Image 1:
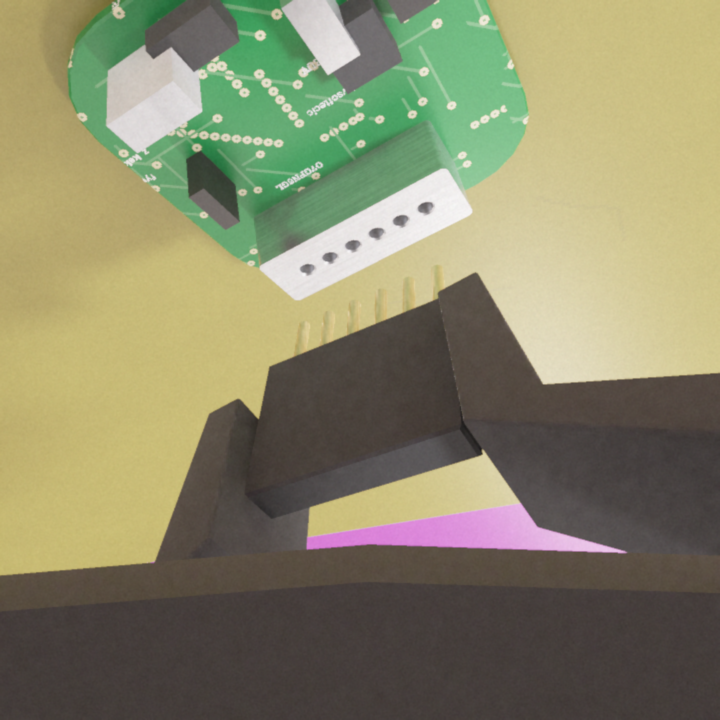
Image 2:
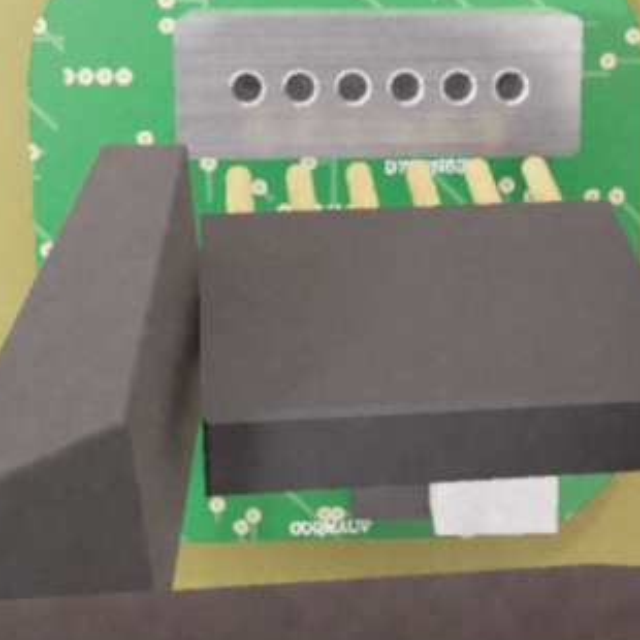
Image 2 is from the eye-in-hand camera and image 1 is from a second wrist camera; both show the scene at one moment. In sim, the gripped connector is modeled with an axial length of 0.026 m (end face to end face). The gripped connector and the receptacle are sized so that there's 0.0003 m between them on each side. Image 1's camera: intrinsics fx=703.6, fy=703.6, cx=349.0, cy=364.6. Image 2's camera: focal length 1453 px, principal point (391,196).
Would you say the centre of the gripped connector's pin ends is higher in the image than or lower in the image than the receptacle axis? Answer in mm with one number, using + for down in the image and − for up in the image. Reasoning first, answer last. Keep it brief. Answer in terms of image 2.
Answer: Leading end at (387,172), receptacle at (379,87)
Gap along the axis ≈ 11.8 mm
Pushed straight in, it lands at (379,142)
Its miss has a component of 54.7 px down in the image
Scale that way ≈ 14.91 px/mm
Offset = 54.7 / 14.91 = 3.7 mm
So: 3.7
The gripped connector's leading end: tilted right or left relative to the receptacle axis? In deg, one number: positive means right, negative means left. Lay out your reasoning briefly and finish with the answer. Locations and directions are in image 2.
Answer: Leading end at (387,172)
20 mm back along its center line: (438,371)
If it were straight, that would be at (408,247)
The difference has a component of 32.1 px right
At about 21.65 px/mm, that's 32.1 / 21.65 = 1.5 mm
Its back end leans asin(1.5 / 20) = 4° that way, so its leading end points left
So: -4
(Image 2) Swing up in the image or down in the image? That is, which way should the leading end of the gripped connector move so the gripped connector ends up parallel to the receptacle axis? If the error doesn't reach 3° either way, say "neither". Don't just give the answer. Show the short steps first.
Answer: Leading end at (387,172)
20 mm back along its center line: (438,371)
If it were straight, that would be at (408,247)
The difference has a component of 130.4 px down in the image
At about 21.0 px/mm, that's 130.4 / 21.0 = 6.2 mm
Its back end leans asin(6.2 / 20) = 18° that way, so its leading end points up in the image
So: Down
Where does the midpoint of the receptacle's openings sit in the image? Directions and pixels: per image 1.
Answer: (364,240)
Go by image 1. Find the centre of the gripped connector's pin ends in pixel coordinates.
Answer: (368,298)
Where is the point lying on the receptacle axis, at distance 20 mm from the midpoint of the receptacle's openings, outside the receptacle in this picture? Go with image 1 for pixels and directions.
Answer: (396,370)
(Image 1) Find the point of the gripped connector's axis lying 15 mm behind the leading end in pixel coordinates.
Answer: (362,392)
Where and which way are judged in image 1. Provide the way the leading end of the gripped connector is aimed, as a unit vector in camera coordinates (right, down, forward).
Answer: [0.05, -0.69, 0.72]
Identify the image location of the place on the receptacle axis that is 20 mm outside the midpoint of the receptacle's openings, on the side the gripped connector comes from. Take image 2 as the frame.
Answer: (394,130)
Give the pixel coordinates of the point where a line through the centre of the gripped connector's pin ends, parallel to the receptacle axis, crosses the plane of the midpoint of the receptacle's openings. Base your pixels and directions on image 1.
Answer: (350,224)
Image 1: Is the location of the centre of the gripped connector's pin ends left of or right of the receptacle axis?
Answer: Left
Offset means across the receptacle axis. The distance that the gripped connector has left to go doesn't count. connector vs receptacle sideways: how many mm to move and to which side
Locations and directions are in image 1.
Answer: 1.3 mm, right
